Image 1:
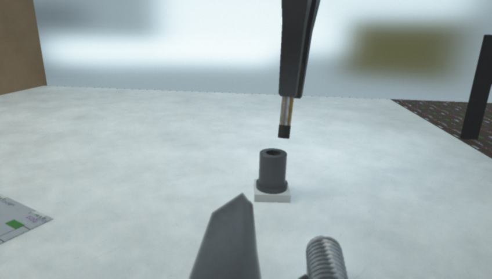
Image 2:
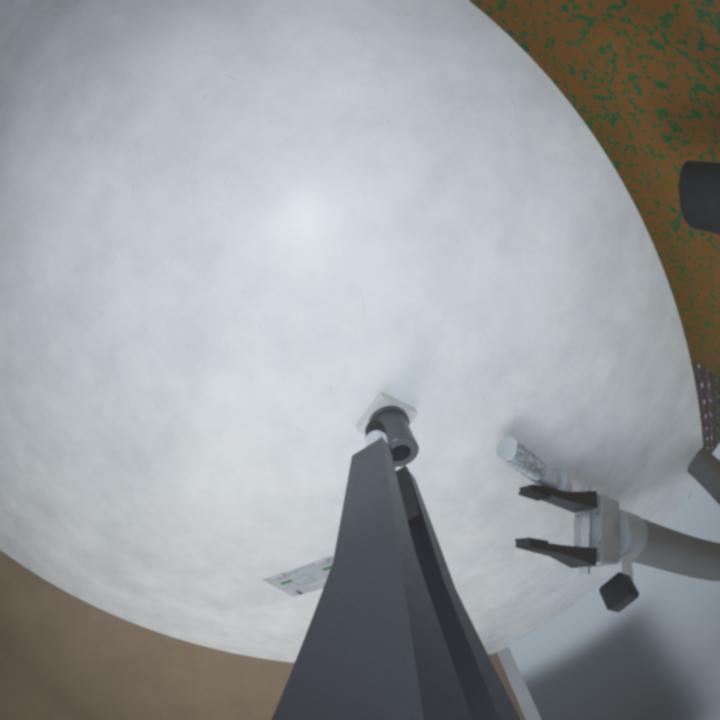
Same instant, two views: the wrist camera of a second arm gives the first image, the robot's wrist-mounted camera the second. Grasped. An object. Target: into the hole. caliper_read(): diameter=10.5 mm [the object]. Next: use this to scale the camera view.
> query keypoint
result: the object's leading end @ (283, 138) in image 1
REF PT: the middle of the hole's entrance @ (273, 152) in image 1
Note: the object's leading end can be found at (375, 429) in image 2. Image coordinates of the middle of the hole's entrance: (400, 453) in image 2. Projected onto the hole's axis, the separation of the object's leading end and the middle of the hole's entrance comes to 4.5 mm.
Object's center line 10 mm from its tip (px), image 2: (376, 438)
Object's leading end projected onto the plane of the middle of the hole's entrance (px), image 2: (373, 424)
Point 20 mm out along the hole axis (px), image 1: (274, 129)
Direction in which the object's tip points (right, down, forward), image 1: [-0.10, 0.99, 0.09]
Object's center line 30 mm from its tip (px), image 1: (287, 104)

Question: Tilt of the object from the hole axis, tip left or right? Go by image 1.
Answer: Left

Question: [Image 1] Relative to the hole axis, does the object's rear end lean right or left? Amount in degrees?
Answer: Right, 3°

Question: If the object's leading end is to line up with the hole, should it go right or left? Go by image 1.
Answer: Left

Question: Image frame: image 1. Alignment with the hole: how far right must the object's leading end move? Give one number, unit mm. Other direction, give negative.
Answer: -8

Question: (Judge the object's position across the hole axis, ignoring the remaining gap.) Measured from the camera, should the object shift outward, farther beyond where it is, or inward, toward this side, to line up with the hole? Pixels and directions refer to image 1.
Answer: Inward

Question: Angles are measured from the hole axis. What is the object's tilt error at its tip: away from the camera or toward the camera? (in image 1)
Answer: The tip is off by 13° toward the camera.

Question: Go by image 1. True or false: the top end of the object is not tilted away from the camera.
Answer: False
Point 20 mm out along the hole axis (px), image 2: (410, 477)
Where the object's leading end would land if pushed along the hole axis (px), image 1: (283, 142)

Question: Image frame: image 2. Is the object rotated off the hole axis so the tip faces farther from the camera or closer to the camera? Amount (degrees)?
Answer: Farther, 13°

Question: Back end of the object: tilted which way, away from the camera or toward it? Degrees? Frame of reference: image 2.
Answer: Toward the camera, 13°
